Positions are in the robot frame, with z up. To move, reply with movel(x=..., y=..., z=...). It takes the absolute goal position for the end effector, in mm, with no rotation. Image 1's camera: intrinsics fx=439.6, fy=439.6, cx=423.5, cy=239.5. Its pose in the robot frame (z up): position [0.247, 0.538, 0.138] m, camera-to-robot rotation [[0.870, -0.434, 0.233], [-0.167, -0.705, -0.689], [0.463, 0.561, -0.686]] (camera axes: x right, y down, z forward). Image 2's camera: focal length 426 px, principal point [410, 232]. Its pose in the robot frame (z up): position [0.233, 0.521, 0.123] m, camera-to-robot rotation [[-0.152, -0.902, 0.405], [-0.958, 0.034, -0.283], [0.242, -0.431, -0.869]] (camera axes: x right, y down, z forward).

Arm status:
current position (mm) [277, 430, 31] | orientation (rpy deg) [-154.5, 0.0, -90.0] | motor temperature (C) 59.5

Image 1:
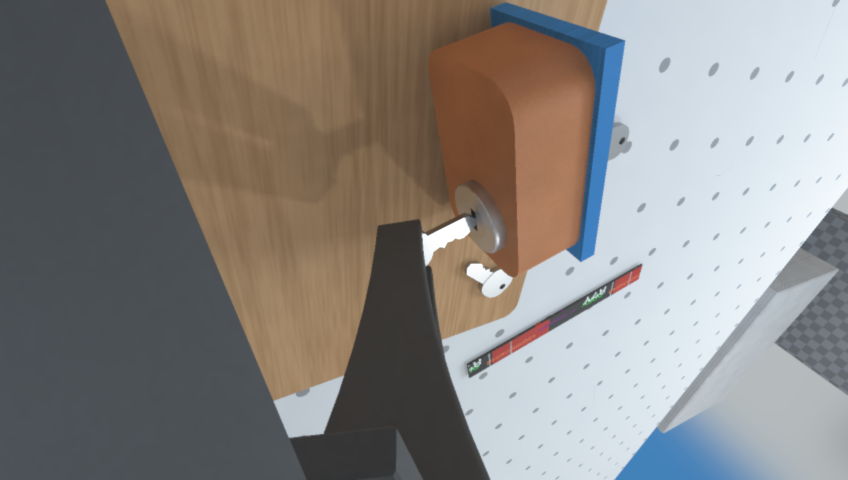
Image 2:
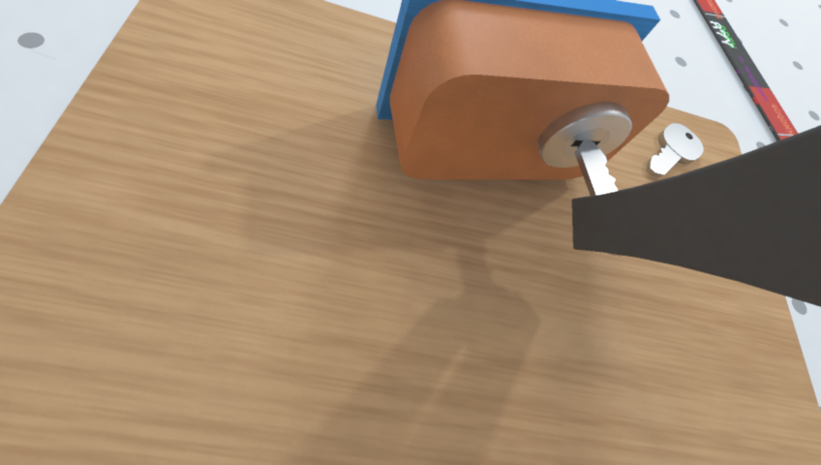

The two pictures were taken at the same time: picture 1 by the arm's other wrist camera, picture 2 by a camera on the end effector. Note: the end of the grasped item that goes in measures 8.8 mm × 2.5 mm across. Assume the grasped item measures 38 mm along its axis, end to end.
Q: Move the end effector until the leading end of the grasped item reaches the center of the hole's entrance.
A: movel(x=277, y=429, z=30)

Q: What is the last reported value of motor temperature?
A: 59.5 C
